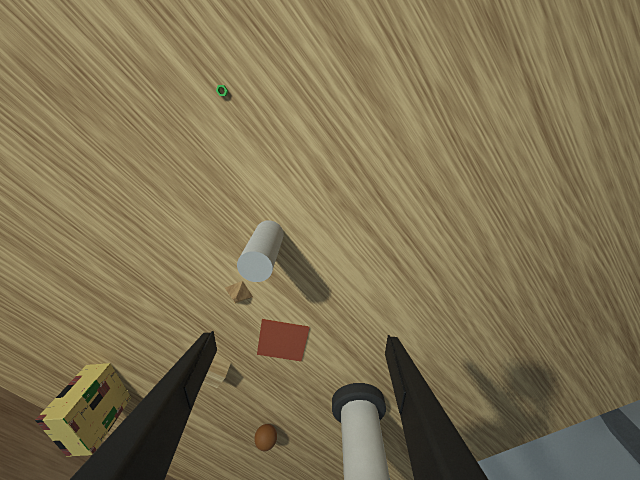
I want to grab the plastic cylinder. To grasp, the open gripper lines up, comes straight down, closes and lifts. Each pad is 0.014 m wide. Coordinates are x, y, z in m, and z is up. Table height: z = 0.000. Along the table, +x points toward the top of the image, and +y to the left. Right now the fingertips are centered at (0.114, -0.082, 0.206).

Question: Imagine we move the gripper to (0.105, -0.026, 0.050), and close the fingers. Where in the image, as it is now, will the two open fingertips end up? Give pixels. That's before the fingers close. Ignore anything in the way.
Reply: (216, 236) and (302, 238)

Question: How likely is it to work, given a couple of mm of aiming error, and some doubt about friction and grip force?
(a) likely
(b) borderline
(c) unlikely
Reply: b
